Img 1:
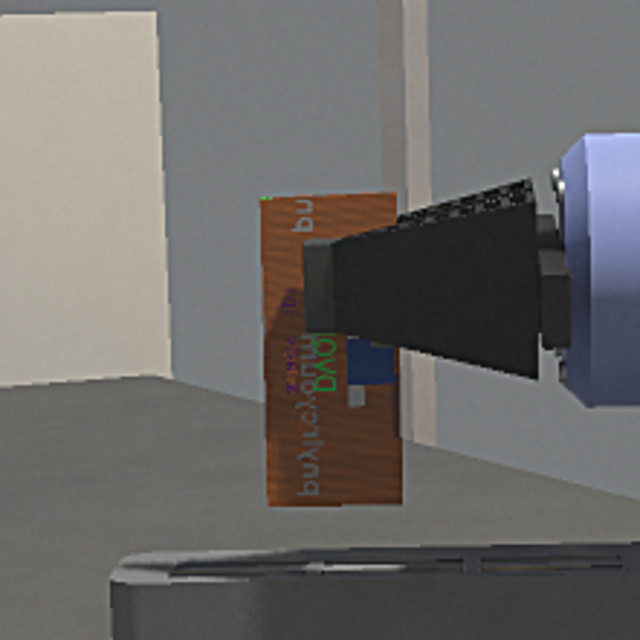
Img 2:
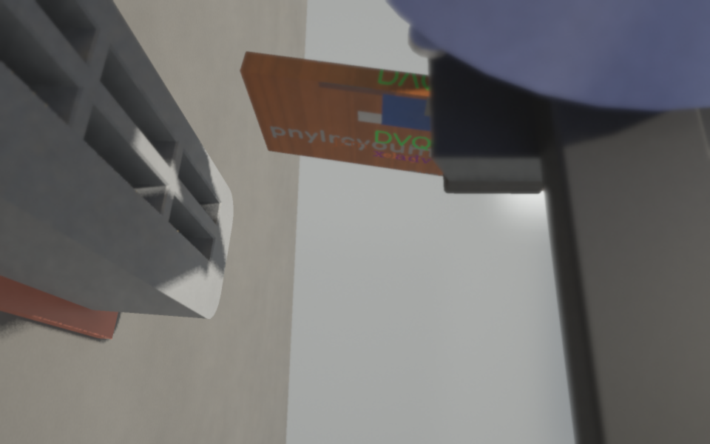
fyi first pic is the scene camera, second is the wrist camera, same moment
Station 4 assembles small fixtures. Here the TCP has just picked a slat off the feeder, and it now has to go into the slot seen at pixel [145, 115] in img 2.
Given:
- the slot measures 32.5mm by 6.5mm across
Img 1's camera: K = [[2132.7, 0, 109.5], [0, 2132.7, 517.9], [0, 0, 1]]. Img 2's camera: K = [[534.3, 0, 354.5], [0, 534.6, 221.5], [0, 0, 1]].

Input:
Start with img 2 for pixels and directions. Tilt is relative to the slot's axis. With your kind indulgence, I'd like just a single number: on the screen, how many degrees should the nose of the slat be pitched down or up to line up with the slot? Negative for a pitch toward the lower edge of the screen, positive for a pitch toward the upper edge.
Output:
-5°

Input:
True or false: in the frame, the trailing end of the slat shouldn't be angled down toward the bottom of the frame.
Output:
True

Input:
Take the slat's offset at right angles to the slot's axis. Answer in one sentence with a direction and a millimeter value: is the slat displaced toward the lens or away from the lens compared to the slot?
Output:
It is displaced 16 mm away from the lens.

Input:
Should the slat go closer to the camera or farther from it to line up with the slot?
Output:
Closer

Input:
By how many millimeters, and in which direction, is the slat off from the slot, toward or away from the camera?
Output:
16 mm away from the camera

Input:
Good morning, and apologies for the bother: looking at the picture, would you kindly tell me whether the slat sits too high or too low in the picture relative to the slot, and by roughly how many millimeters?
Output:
Too high, by 3 mm

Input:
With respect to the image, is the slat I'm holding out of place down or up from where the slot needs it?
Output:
up

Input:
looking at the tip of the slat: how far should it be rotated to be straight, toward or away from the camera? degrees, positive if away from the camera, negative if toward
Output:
-3°
